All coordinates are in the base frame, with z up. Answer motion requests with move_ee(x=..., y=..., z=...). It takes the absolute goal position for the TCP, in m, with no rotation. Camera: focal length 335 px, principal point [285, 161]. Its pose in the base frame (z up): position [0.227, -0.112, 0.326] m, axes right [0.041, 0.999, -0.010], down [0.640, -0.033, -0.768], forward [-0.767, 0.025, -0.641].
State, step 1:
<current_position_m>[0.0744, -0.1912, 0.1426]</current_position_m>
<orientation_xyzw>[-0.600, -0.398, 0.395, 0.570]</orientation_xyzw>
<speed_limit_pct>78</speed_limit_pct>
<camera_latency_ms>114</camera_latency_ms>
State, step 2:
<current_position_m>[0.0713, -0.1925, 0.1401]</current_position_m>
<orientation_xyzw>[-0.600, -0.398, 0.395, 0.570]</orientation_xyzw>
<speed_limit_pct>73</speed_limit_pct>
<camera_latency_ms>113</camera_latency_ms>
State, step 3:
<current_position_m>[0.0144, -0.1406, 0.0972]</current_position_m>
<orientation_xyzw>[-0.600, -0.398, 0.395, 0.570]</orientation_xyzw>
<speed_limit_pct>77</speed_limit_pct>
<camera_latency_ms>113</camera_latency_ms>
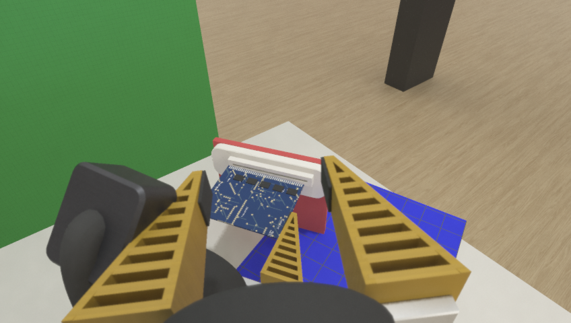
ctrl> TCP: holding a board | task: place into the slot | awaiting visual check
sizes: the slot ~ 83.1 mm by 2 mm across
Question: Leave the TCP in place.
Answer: move_ee(x=0.0144, y=-0.1406, z=0.0972)
